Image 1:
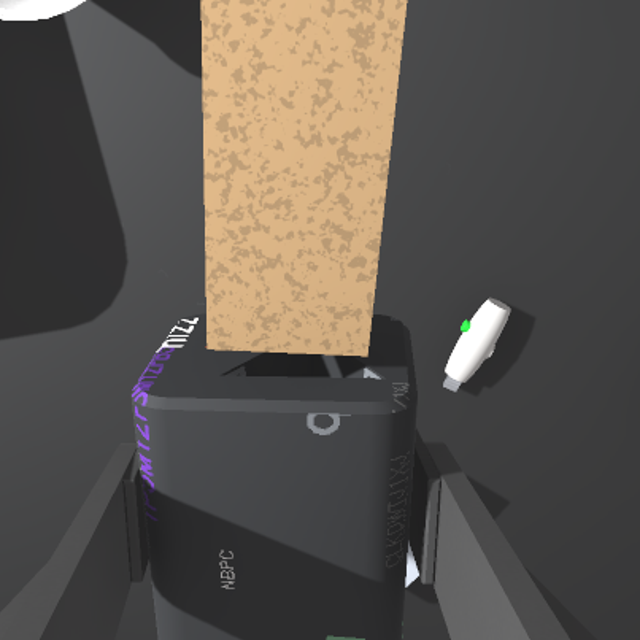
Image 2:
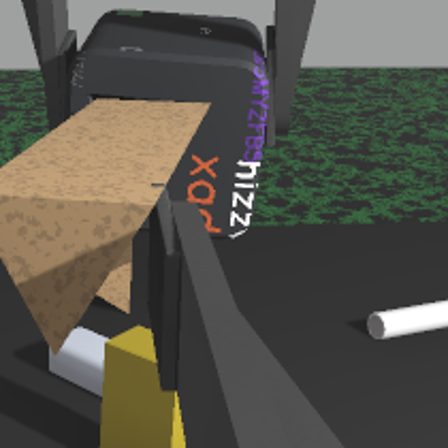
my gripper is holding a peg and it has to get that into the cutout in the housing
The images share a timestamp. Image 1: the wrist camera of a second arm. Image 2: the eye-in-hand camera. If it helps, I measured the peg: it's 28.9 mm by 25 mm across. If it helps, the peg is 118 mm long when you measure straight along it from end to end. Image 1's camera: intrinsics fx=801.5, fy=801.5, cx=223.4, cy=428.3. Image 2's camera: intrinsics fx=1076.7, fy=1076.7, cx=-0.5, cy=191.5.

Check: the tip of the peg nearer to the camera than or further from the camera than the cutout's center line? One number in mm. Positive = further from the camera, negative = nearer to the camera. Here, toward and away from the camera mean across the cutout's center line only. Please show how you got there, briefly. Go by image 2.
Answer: Image 2: tip at [152, 133], cutout at [141, 130]
Image 1: tip at [288, 331], cutout at [304, 359]
Let g be the gap along the axis, d the offset away from image 2's camera, and s the offset to the right in image 2
s ≈ 2.8 mm
In image 2 it looks 0.0 mm out along the axis: 0.29 g + 0.96 d - 0.02 s = 0.0
In image 1 it looks 5.2 mm out along the axis: 0.93 g + 0.36 d + 0.08 s = 5.2
Solving: g = 6.0 mm, d = -1.8 mm
=> -1.8

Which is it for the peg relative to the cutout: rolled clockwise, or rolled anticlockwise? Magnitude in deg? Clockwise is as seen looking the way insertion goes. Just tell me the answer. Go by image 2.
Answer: 4° anticlockwise

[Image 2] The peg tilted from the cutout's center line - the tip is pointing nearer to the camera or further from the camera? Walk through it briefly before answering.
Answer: If it were straight, the peg would be seen about 17° from end-on
It's seen about 11° from end-on
Its back end leans 17 - 11 = 6° nearer to the camera, so its tip points further from the camera
=> further
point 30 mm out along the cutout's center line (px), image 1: [303, 200]
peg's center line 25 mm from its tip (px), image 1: [294, 200]
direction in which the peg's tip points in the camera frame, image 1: [0.00, 0.83, 0.56]
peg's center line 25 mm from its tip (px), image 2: [139, 149]
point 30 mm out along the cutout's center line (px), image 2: [132, 166]
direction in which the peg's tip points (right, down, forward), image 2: [0.26, -0.20, 0.95]
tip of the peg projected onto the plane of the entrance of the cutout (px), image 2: [153, 127]
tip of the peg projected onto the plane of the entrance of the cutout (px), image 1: [288, 361]
